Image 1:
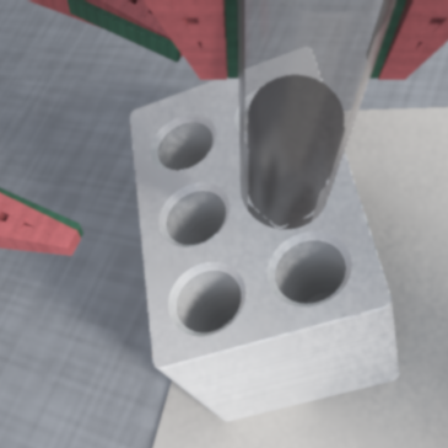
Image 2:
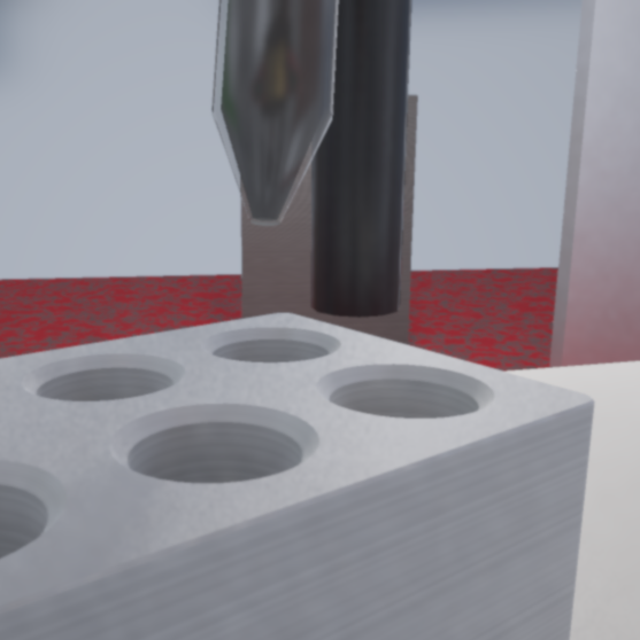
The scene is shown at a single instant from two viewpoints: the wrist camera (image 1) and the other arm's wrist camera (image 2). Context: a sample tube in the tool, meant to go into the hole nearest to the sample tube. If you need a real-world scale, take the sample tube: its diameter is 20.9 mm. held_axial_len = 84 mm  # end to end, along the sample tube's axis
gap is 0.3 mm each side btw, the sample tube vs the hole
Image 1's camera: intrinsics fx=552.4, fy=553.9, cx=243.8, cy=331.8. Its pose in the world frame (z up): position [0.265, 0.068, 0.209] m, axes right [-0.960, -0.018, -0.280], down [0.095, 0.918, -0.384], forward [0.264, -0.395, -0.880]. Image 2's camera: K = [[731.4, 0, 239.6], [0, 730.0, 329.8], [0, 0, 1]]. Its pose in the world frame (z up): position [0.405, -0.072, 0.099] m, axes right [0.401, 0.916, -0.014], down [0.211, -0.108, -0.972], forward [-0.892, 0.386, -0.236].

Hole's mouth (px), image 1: (308, 268)
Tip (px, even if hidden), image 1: (279, 219)
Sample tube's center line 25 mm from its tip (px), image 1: (286, 174)
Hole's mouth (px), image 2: (270, 343)
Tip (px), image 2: (265, 222)
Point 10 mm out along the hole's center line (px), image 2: (270, 289)
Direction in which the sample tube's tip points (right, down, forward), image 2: [-0.06, 0.99, -0.10]
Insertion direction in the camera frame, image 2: [0.01, 0.97, 0.24]
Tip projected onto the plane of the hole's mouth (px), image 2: (265, 349)
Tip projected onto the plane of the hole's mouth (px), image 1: (296, 261)

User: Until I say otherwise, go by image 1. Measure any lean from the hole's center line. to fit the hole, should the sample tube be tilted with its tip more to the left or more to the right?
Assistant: right

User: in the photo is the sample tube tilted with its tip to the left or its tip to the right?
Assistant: left

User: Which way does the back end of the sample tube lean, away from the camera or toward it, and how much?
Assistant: Toward the camera, 16 degrees.

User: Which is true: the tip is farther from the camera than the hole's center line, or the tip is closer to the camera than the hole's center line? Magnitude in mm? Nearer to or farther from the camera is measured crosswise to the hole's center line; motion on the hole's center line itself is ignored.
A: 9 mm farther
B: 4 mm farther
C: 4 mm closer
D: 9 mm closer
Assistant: B

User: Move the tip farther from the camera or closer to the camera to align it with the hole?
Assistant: Closer
